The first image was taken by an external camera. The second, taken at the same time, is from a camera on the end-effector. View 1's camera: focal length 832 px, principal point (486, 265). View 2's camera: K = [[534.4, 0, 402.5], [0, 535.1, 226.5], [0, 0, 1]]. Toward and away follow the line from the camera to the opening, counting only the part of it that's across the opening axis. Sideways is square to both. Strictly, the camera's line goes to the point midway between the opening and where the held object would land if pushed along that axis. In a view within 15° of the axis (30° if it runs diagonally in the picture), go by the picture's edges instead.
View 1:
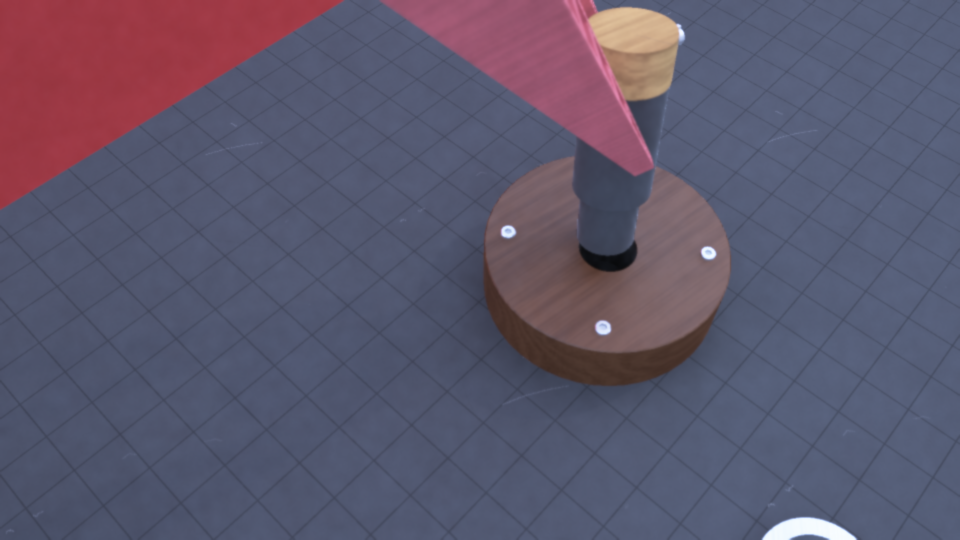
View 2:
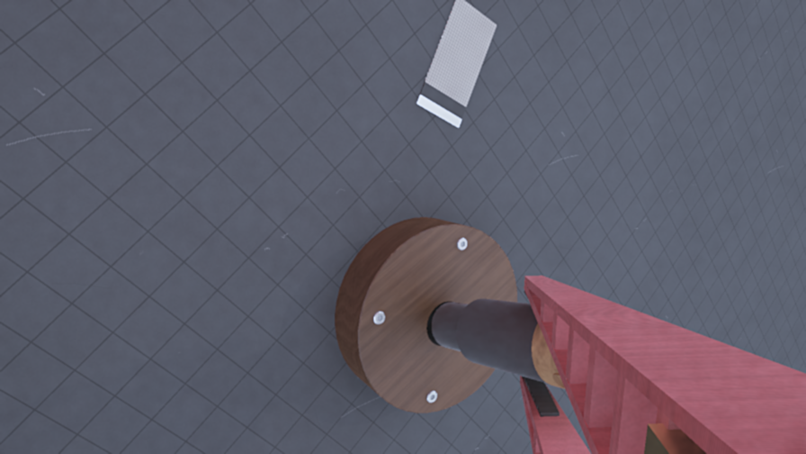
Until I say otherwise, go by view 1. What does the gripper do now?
Swing the held insert's back end 3 degrees right and 11 degrees to the near side, pivoting on its tip. Move the held insert 2 mm right and 1 mm to the near side. Then guide it straight in.
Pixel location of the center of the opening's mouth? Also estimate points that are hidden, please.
(608, 248)
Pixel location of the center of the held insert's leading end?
(604, 236)
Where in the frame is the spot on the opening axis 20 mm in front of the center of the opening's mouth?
(616, 209)
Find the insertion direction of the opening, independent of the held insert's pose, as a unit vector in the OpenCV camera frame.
[-0.01, 0.58, 0.82]
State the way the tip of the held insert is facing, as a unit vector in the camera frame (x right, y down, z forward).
[0.00, 0.73, 0.69]
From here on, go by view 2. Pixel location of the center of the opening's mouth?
(445, 323)
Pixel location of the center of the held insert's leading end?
(449, 324)
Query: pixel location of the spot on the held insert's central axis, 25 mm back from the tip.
(489, 332)
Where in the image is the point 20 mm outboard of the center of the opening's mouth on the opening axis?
(475, 339)
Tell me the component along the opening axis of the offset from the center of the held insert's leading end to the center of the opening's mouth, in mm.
5 mm
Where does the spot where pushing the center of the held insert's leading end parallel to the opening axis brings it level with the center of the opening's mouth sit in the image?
(443, 321)
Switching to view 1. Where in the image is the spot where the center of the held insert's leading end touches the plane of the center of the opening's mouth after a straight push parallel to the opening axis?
(603, 245)
